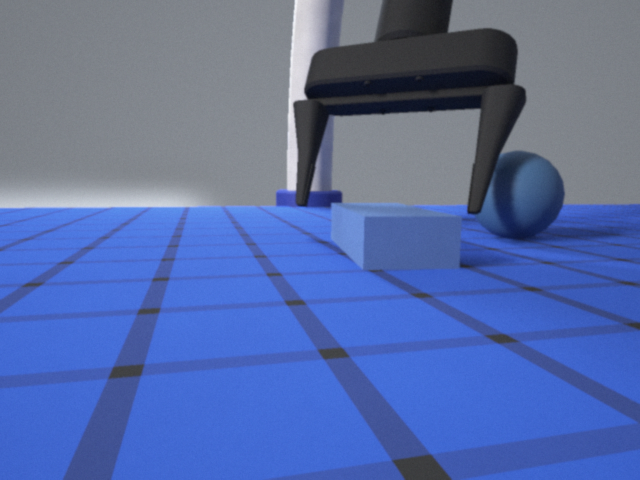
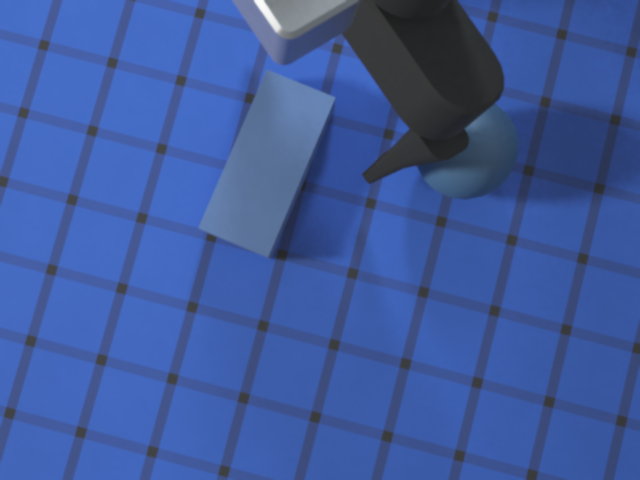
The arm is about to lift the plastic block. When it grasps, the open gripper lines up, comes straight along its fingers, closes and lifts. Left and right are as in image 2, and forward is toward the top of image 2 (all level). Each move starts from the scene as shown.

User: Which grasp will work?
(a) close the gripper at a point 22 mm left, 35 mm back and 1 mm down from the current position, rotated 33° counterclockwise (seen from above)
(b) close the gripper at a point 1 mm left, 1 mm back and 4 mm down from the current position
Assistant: (a)

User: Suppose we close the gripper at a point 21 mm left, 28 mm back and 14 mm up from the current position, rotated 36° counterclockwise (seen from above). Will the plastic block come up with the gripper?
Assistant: No

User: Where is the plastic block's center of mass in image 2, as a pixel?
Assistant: (268, 166)
